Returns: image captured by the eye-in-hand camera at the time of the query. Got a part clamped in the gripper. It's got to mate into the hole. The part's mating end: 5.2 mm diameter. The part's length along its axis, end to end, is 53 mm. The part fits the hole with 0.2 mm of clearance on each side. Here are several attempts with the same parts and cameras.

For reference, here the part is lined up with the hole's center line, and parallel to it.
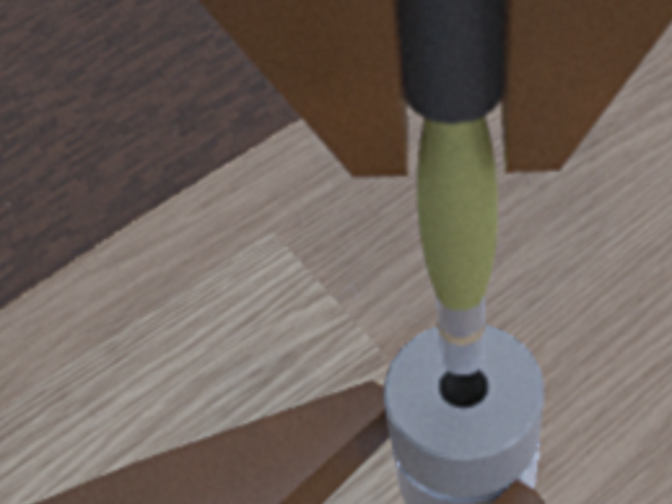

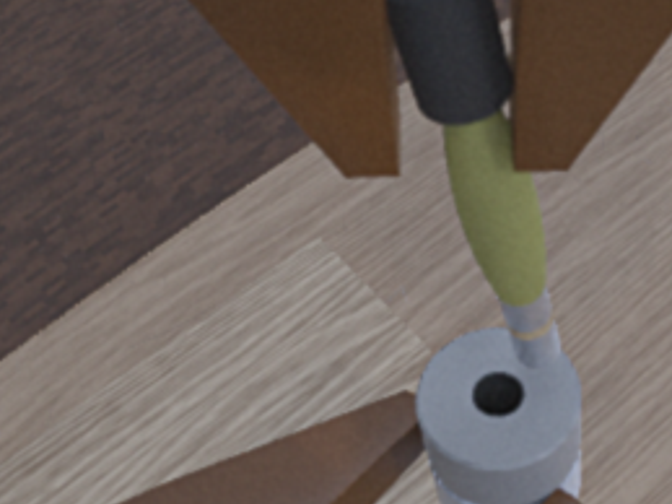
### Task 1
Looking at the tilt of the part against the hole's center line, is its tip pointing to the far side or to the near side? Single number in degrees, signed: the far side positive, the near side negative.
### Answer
0
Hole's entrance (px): (498, 394)
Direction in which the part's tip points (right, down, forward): [0.21, 0.52, 0.83]

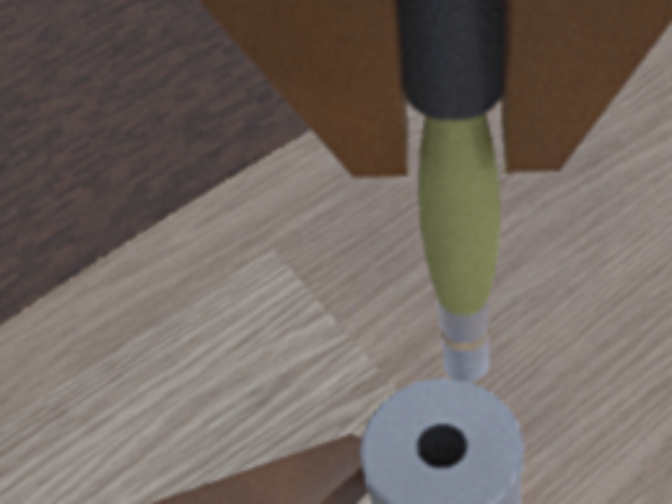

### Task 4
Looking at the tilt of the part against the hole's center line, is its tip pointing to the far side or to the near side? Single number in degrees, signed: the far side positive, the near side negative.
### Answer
-1
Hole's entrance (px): (441, 446)
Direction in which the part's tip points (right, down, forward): [0.04, 0.56, 0.83]

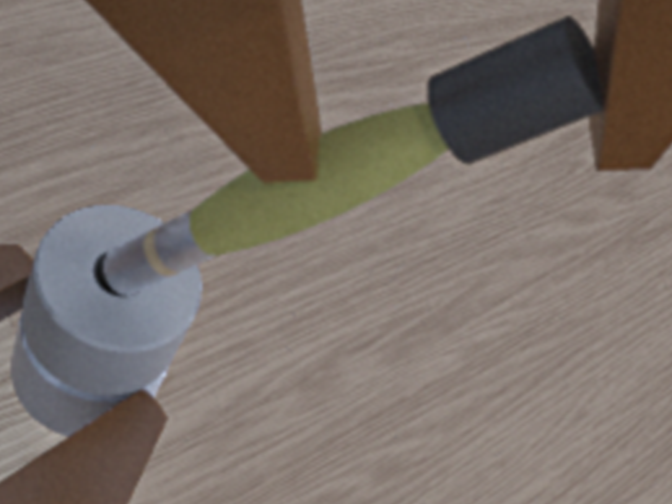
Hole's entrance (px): (119, 273)
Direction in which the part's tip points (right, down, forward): [-0.85, 0.28, 0.44]

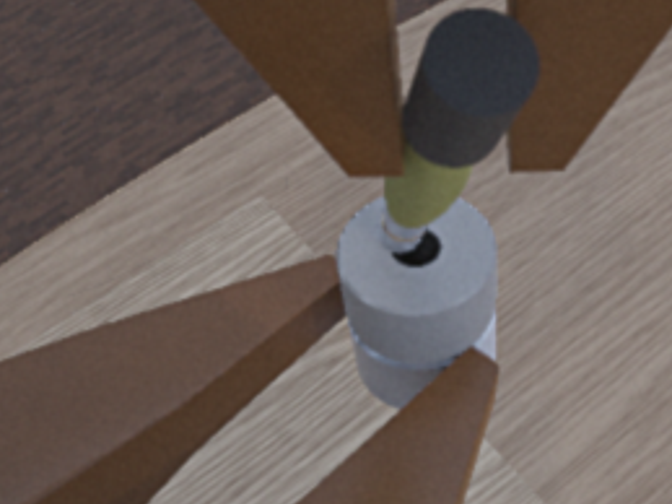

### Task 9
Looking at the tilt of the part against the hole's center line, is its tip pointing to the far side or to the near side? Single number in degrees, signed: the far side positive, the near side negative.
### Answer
27
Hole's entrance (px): (416, 247)
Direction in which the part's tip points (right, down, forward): [-0.16, 0.10, 0.98]

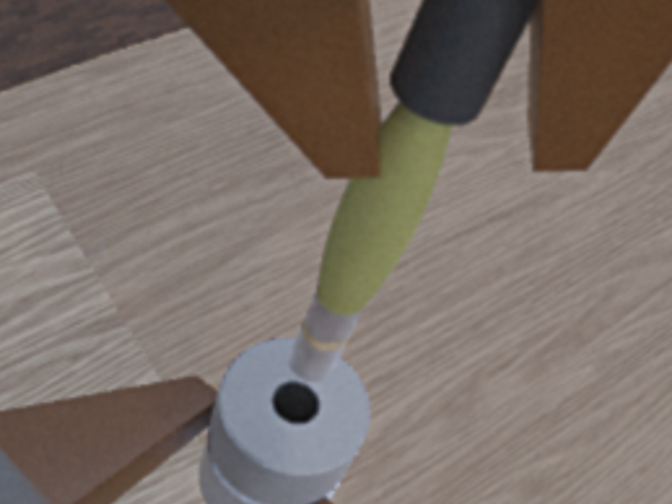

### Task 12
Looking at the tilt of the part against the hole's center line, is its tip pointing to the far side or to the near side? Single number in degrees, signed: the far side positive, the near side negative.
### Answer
-5
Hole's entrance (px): (296, 402)
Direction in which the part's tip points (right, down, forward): [-0.36, 0.56, 0.75]

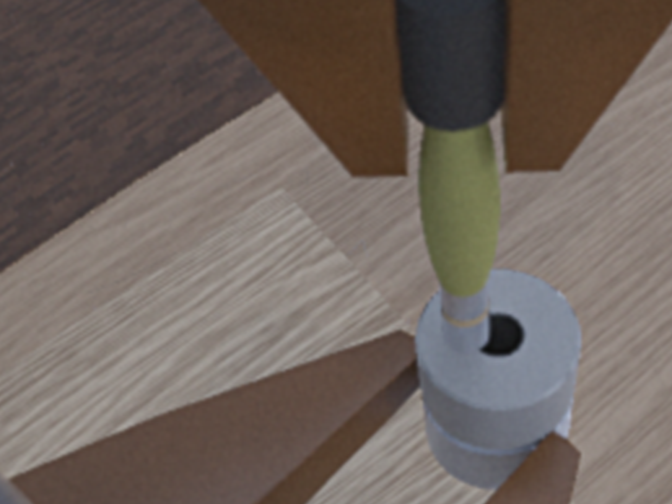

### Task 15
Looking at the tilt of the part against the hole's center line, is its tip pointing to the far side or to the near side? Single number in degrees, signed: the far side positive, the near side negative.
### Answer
3
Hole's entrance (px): (498, 334)
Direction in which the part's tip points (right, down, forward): [0.03, 0.46, 0.89]

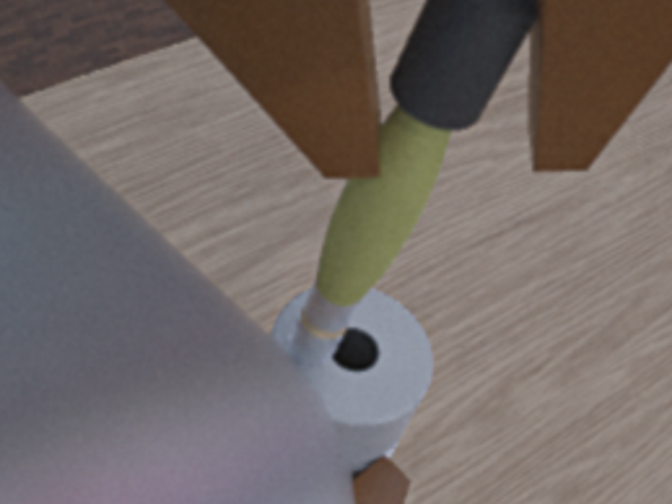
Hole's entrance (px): (353, 349)
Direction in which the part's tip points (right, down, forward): [-0.36, 0.51, 0.78]
